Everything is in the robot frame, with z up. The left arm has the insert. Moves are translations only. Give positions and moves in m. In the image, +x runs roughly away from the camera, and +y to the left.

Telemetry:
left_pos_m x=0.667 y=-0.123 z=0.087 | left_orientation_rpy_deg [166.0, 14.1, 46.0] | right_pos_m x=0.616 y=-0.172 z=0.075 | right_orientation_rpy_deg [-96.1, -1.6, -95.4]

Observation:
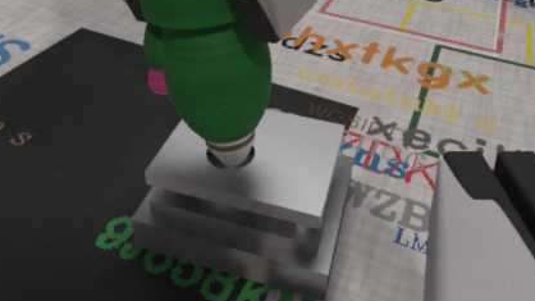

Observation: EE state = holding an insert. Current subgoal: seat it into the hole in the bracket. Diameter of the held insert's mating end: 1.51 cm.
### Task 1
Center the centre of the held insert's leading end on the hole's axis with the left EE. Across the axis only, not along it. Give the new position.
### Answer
x=0.676 y=-0.122 z=0.087
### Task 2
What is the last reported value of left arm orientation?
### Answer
[166.0, 14.1, 46.0]
